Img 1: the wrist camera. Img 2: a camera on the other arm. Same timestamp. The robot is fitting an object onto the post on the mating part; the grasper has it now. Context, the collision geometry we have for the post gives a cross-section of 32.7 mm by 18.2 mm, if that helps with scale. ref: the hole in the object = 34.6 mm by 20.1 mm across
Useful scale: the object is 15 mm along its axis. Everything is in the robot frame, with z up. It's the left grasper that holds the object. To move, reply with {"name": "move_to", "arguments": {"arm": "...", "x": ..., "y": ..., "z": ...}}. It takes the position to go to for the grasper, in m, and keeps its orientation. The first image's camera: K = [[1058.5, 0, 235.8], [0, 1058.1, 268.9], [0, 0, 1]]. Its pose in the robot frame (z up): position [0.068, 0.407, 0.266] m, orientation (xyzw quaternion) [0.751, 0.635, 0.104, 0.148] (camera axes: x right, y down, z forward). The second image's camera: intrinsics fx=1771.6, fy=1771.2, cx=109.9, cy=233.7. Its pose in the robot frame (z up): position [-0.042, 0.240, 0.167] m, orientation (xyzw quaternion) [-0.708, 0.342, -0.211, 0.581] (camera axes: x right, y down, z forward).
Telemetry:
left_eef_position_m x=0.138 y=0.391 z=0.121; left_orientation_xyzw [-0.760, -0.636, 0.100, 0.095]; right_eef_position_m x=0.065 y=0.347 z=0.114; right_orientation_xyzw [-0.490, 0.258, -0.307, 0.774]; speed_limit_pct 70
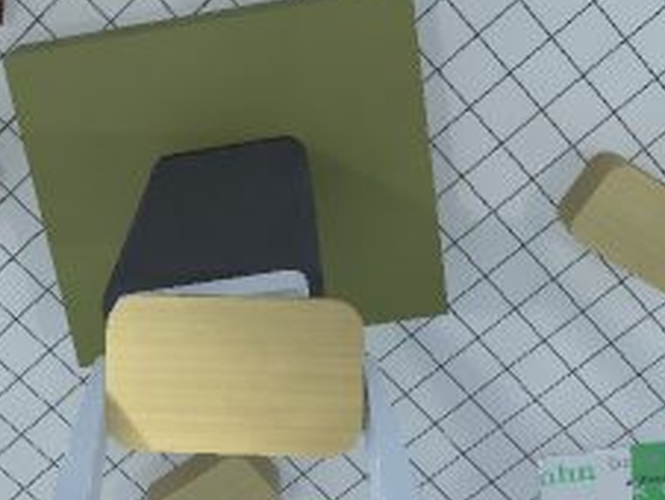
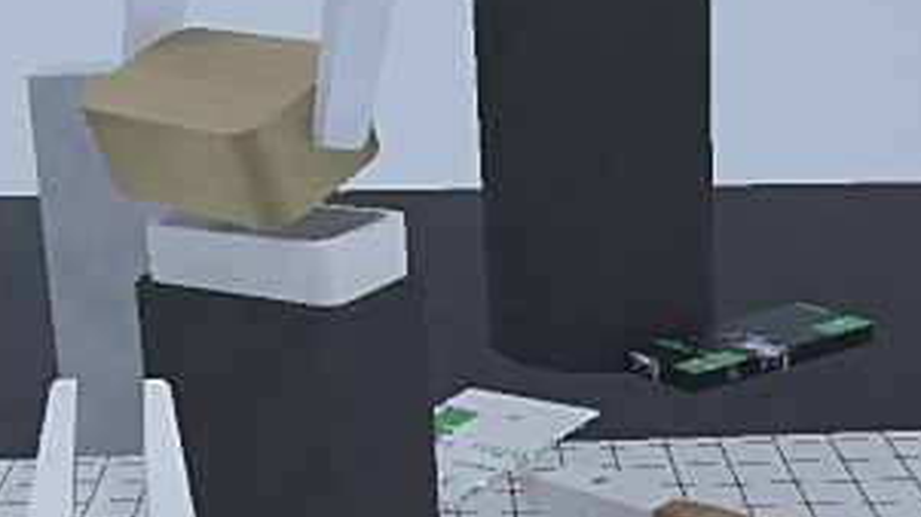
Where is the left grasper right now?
x=0.138 y=0.391 z=0.121
